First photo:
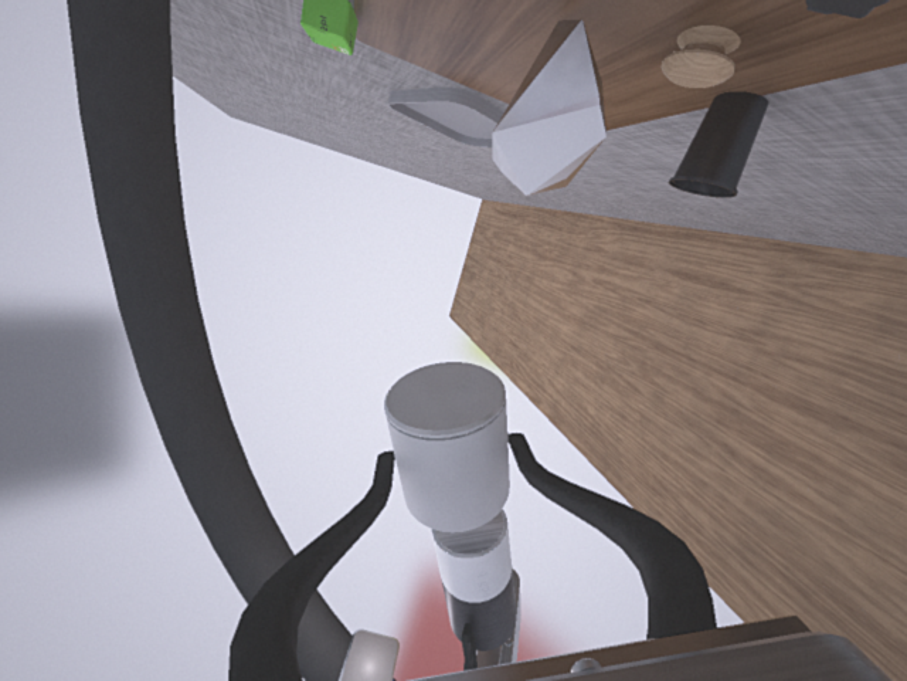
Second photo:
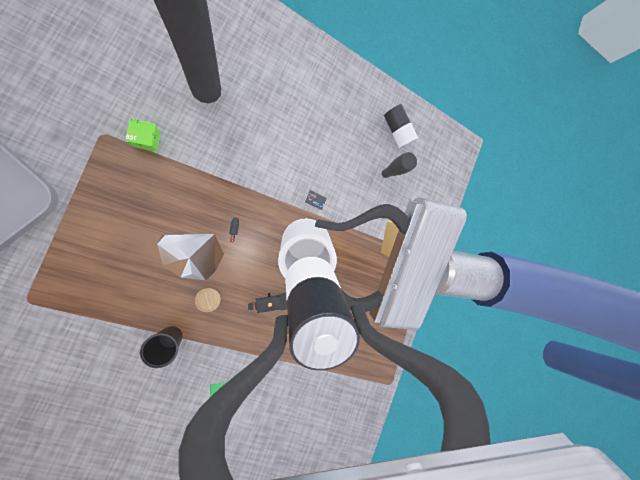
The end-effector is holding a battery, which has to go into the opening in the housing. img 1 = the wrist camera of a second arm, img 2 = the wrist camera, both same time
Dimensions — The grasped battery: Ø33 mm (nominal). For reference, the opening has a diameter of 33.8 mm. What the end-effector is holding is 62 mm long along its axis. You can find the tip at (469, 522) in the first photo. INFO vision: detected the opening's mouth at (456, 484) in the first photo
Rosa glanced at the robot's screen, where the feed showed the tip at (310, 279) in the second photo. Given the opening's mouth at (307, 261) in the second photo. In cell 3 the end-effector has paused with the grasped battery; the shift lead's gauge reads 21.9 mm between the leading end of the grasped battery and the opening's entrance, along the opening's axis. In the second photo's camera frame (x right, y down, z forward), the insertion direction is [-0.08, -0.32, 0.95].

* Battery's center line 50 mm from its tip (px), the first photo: (480, 598)
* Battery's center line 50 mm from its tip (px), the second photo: (321, 328)
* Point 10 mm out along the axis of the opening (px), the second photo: (308, 266)
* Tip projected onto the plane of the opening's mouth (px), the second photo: (309, 265)
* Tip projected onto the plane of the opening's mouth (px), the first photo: (464, 486)

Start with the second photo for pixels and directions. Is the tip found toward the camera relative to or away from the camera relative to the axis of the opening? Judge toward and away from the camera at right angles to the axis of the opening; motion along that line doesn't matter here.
Away

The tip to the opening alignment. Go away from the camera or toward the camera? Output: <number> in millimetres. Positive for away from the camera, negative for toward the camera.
-3.6

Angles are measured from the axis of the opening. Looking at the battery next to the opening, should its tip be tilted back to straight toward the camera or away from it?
Its tip should be tilted back away from the camera.
